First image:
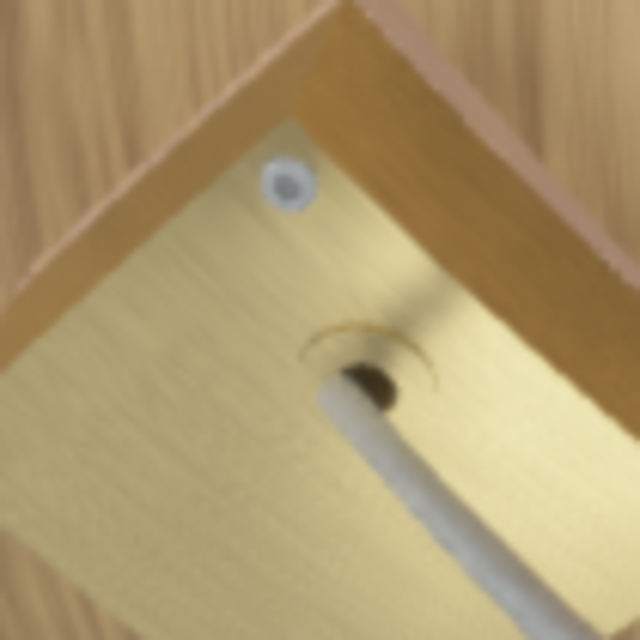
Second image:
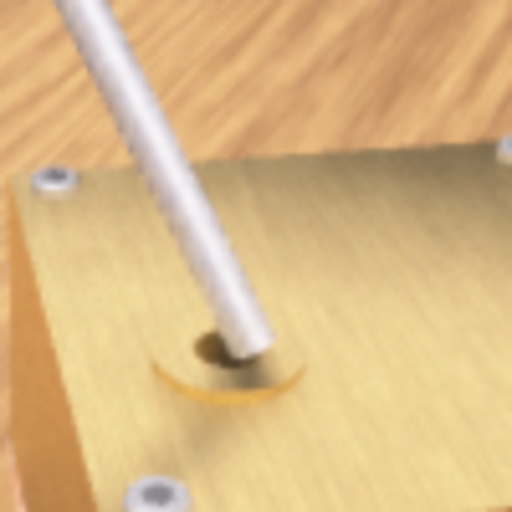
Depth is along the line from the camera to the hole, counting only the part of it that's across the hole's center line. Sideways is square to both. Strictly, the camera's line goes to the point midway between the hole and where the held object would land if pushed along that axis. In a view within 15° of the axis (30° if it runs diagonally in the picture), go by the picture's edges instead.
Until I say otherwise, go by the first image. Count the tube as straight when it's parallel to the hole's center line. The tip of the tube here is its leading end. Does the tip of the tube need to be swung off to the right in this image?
Yes.

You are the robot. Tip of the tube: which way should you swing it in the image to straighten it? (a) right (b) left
a

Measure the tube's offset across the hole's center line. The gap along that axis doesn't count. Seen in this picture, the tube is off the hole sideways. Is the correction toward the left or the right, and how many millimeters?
Toward the right, 3.2 mm
